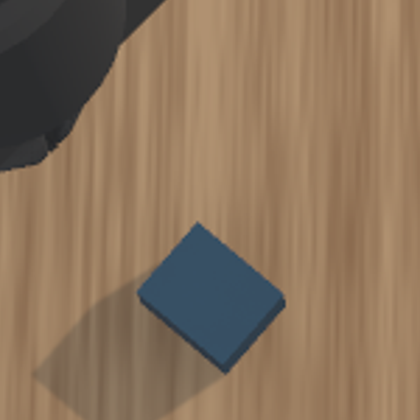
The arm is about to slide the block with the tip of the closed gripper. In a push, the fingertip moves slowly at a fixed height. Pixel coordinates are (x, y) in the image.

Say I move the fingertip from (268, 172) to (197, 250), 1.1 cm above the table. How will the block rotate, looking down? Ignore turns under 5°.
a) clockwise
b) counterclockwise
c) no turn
b
